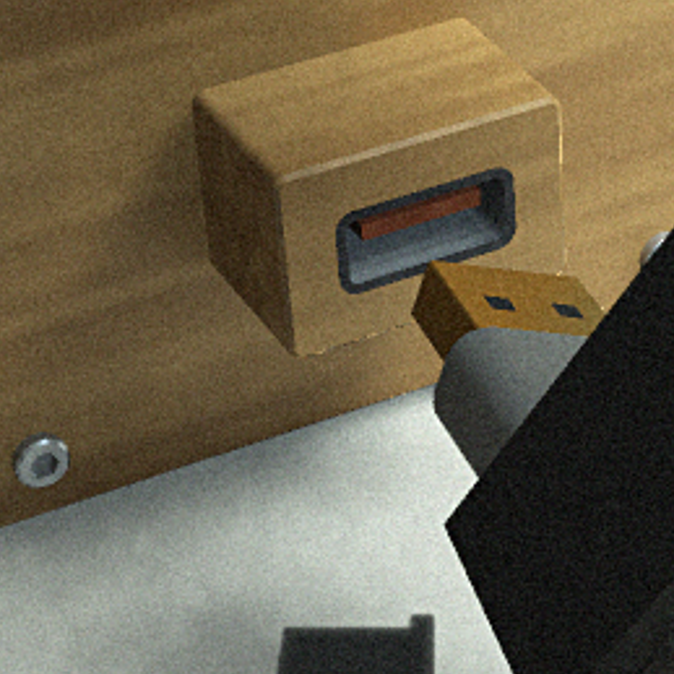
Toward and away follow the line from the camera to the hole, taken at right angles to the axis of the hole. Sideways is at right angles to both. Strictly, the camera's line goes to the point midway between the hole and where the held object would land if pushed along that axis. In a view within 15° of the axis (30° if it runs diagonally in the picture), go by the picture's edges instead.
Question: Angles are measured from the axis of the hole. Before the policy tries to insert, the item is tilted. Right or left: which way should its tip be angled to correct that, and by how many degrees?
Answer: Left, 5 degrees
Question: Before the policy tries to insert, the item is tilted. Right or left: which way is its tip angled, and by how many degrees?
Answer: Right, 5 degrees
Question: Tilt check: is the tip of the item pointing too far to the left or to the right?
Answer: right
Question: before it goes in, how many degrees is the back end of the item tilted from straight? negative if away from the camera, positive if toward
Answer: +4°
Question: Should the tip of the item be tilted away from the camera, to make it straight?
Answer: No
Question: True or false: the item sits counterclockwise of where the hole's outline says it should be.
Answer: False.
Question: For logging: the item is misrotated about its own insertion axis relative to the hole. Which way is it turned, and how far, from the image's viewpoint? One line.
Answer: clockwise 22 degrees
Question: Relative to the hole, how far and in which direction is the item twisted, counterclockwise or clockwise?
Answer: It's twisted 22° clockwise.
